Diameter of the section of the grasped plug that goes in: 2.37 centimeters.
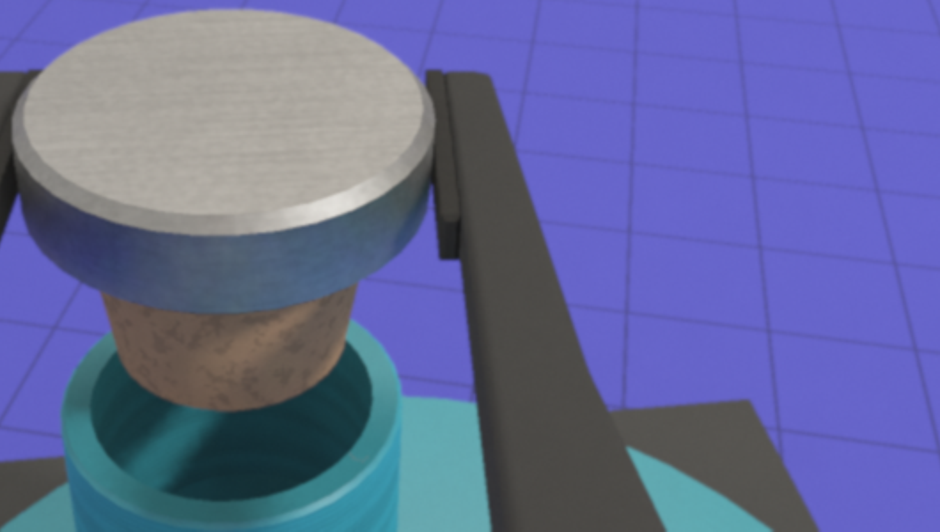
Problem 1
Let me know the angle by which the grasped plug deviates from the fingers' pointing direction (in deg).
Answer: 89°
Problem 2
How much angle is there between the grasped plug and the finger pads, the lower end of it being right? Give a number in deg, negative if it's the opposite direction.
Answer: -1
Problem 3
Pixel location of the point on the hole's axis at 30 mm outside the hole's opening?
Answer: [217, 98]
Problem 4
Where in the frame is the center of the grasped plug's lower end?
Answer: [231, 329]
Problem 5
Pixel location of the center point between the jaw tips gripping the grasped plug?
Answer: [236, 88]
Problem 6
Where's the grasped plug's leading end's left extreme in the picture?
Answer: [116, 335]
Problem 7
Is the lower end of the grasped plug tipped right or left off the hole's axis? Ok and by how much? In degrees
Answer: Left, 1°
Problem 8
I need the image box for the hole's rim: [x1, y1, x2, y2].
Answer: [90, 303, 372, 501]
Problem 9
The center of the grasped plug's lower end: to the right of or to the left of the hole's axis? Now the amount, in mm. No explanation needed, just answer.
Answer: 0 mm
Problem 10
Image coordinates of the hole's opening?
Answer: [232, 393]
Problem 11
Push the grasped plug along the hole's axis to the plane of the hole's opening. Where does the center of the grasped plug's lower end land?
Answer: [233, 364]
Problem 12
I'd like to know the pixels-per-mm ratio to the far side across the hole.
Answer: 8.0
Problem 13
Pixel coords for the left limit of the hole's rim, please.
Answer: [90, 403]
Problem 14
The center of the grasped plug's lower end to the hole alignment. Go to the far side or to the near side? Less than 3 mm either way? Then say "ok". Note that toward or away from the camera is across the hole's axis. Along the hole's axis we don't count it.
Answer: Near side
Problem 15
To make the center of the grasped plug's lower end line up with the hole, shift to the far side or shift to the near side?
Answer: Near side
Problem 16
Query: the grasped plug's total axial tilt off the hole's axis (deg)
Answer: 1°
